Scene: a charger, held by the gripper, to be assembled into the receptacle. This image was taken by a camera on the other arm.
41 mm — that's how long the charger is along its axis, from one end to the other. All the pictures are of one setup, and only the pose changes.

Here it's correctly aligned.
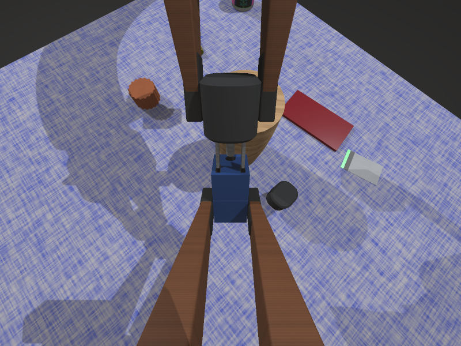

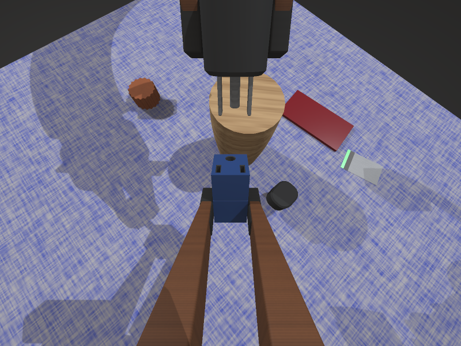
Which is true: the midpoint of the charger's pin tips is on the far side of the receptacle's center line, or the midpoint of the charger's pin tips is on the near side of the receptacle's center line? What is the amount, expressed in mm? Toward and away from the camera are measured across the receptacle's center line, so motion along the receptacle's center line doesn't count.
far side, 2.0 mm
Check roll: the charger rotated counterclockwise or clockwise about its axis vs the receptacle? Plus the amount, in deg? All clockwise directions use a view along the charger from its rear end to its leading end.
clockwise, 1°
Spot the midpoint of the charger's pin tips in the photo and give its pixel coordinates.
[234, 110]

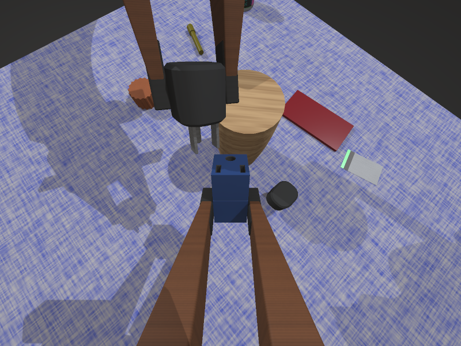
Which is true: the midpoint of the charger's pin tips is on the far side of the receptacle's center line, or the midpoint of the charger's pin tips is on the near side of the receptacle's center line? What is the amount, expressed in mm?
far side, 11.1 mm
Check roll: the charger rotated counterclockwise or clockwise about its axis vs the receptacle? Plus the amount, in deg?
counterclockwise, 32°
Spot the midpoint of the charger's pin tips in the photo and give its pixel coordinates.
[201, 145]

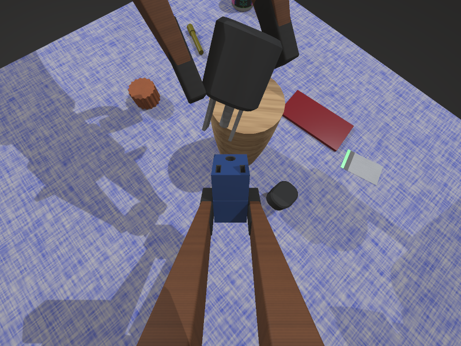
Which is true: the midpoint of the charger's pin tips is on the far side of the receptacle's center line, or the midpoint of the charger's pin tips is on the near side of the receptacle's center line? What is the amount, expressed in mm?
near side, 0.1 mm
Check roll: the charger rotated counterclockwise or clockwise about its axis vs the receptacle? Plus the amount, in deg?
clockwise, 11°
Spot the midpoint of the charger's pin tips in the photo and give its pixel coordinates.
[220, 130]
